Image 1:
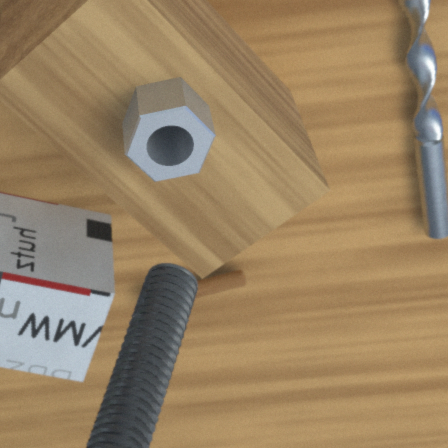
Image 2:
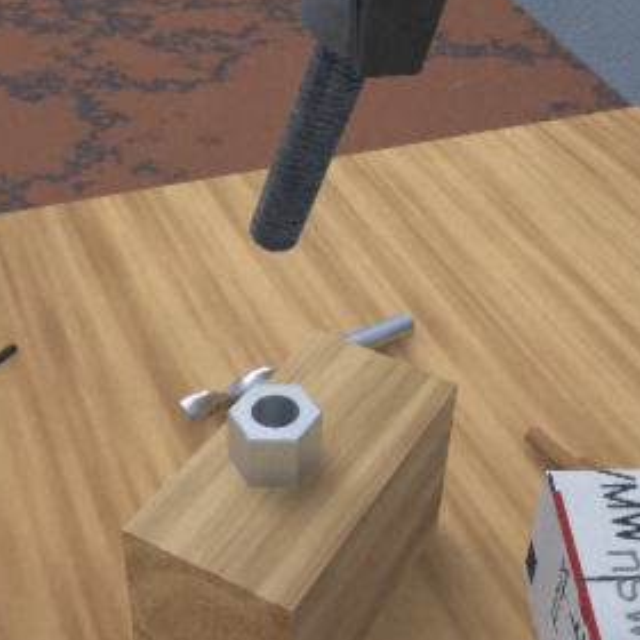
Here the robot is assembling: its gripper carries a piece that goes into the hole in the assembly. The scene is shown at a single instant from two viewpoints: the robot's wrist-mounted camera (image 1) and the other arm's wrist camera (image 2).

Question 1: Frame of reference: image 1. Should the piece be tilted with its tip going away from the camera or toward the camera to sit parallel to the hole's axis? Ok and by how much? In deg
7° away

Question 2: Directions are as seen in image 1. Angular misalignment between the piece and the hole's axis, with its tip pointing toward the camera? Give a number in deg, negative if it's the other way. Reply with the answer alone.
7

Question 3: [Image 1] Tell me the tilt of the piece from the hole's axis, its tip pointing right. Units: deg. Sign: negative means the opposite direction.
19

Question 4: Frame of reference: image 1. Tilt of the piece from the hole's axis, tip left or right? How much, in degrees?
19° right

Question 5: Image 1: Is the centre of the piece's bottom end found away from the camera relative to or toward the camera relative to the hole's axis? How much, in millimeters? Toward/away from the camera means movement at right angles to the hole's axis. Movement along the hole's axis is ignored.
1.9 mm toward

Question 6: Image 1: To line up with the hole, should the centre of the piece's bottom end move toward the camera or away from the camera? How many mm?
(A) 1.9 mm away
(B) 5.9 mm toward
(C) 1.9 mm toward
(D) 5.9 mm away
A
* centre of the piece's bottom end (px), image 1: (172, 279)
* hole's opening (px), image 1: (170, 146)
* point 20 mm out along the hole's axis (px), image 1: (179, 207)
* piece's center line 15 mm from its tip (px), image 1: (146, 359)
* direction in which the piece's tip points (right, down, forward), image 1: [0.31, -0.68, 0.67]
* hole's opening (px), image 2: (275, 411)
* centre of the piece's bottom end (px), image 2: (273, 234)
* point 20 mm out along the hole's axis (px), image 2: (276, 324)
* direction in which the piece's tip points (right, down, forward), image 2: [-0.37, 0.61, 0.70]
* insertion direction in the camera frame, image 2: [-0.10, 0.81, 0.58]
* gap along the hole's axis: 40.6 mm
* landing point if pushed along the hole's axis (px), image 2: (271, 423)
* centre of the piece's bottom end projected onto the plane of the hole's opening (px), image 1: (154, 139)
